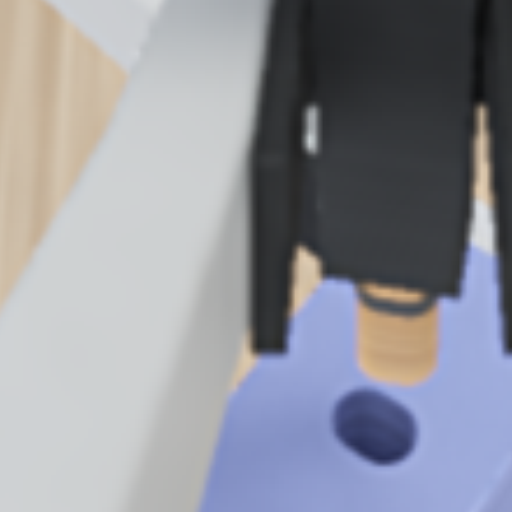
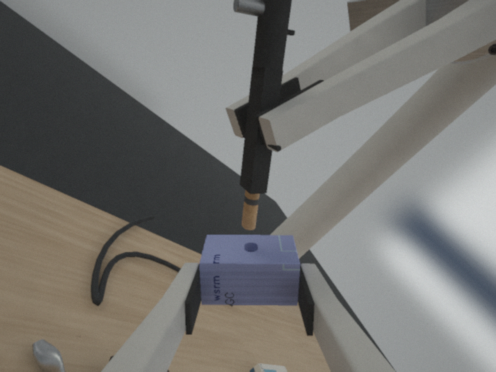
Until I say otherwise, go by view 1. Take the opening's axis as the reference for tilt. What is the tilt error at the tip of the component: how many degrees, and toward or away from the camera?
6° away from the camera
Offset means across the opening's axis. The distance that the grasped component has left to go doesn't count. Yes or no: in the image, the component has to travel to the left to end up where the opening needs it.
Yes
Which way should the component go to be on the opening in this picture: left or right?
left
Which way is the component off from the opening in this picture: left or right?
right
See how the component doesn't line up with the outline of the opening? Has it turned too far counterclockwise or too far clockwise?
counterclockwise
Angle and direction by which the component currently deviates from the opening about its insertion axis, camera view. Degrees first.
24° counterclockwise
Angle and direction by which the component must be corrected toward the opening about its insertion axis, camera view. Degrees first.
24° clockwise
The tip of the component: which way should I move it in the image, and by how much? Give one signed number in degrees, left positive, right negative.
2°
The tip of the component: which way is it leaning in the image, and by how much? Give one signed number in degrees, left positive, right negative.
-2°
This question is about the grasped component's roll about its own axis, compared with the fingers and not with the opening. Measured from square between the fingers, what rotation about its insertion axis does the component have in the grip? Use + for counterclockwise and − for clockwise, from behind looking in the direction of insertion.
-10°
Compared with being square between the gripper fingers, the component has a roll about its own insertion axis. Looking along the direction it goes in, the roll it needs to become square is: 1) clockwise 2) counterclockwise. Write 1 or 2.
2
